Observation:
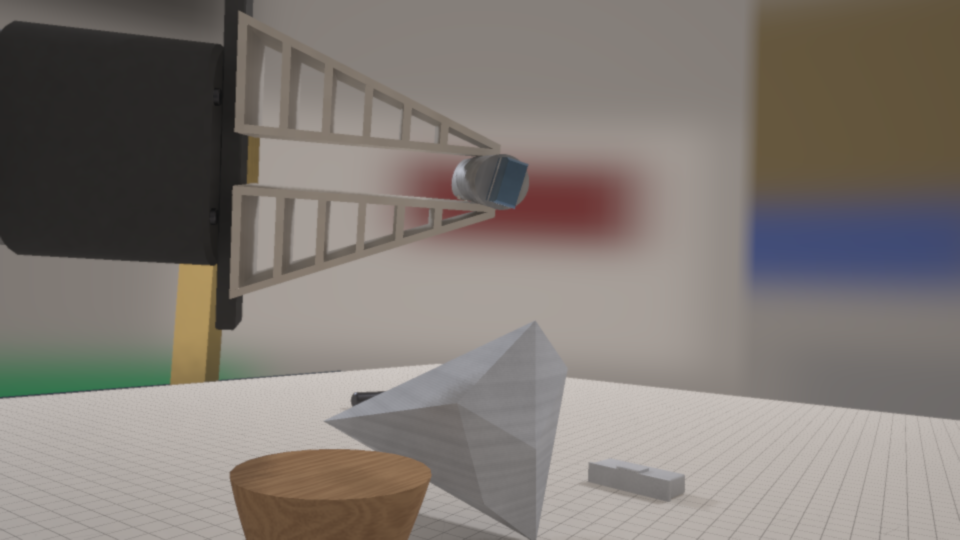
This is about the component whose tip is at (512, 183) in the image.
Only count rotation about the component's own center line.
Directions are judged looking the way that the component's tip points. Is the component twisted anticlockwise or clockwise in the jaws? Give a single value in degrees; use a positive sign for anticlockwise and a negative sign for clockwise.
13
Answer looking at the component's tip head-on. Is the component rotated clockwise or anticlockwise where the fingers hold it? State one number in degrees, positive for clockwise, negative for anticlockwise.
13
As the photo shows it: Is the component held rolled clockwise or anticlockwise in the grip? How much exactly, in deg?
13° clockwise
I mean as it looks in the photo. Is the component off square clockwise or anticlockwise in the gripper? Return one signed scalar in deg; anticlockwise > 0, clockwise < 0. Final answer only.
-13
